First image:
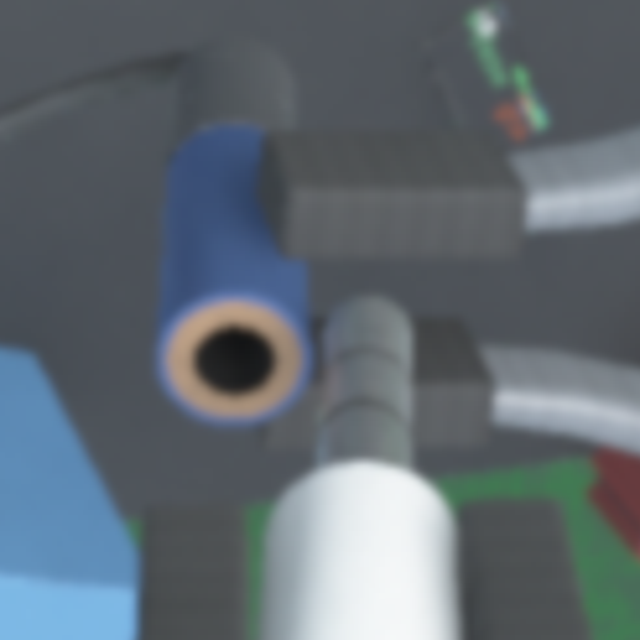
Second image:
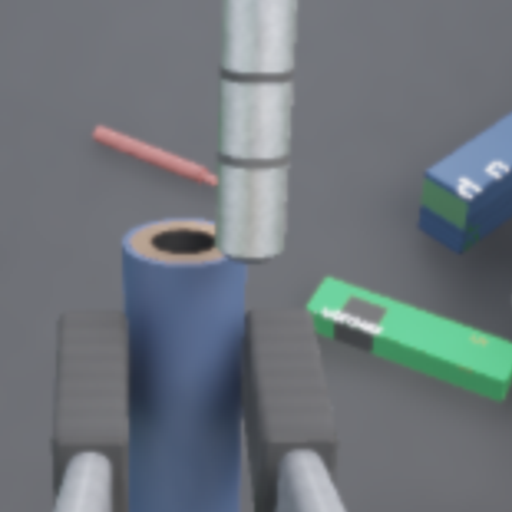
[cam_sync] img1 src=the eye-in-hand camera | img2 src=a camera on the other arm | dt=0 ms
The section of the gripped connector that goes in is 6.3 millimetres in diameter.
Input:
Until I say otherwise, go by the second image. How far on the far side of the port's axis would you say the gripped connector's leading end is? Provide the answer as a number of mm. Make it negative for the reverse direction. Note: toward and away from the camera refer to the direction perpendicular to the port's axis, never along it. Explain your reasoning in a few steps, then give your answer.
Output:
The second image: leading end at (248, 255), port at (184, 241)
The first image: leading end at (368, 326), port at (234, 360)
Let g be the gap along the axis, d the offset away from the second image's camera, and s the offset to the right in the second image
s ≈ 6.1 mm
In the second image it looks -1.2 mm out along the axis: 0.92 g + 0.38 d - 0.01 s = -1.2
In the first image it looks 10.2 mm across the axis (right is positive): -0.99 d + 0.16 s = 10.2
Solving: g = 2.6 mm, d = -9.3 mm
=> -9.3

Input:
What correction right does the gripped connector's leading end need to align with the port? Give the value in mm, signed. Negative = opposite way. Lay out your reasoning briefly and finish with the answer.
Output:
Leading end at (248, 255), port at (184, 241)
Gap along the axis ≈ 2.6 mm
Pushed straight in, it lands at (247, 282)
Its miss has a component of 64.1 px right
Scale that way ≈ 10.56 px/mm
Offset = 64.1 / 10.56 = 6.1 mm
=> -6.1

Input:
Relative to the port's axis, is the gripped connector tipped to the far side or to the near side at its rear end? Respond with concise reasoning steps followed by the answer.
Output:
Leading end at (248, 255)
20 mm back along its center line: (258, 37)
If it were straight, that would be at (253, 41)
The difference has a component of 4.4 px to the far side
At about 2.95 px/mm, that's 4.4 / 2.95 = 1.5 mm
Its rear end leans asin(1.5 / 20) = 4° that way, so its leading end points to the near side
=> Far side

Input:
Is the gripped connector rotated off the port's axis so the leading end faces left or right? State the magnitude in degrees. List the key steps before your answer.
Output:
Leading end at (248, 255)
20 mm back along its center line: (258, 37)
If it were straight, that would be at (253, 41)
The difference has a component of 4.6 px right
At about 11.65 px/mm, that's 4.6 / 11.65 = 0.4 mm
Its rear end leans asin(0.4 / 20) = 1° that way, so its leading end points left
=> Left, 1 degree
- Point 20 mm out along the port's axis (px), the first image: (235, 505)
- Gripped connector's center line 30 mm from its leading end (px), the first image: (361, 545)
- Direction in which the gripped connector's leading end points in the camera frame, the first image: [0.07, -0.46, 0.88]
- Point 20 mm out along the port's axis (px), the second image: (185, 42)
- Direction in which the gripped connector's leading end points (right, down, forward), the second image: [-0.01, 0.95, 0.31]
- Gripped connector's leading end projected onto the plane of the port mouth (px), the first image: (366, 310)

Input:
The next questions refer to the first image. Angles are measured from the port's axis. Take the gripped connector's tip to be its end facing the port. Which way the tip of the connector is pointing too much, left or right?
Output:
It points too much to the right.

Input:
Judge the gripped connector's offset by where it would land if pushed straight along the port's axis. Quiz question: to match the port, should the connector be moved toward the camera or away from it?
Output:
Away from it
